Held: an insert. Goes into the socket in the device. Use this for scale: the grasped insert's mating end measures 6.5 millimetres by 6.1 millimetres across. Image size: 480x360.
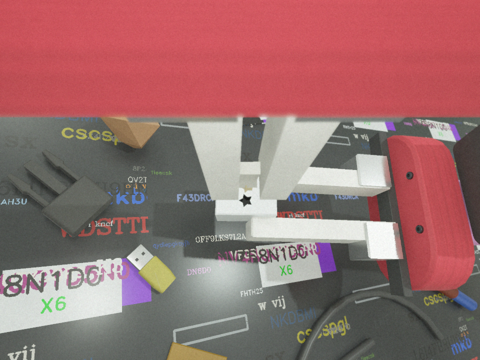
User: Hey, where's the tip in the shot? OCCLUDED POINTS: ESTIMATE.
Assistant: [246, 187]

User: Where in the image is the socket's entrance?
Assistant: [245, 200]

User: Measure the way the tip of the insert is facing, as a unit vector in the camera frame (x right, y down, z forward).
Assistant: [-0.02, 0.30, 0.95]

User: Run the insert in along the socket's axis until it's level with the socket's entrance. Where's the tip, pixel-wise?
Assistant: [245, 195]

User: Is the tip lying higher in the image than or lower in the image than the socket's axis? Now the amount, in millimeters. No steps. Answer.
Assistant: Higher, 3.1 mm

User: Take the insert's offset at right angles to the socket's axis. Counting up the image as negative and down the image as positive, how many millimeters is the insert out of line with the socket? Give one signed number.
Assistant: -3.1 mm
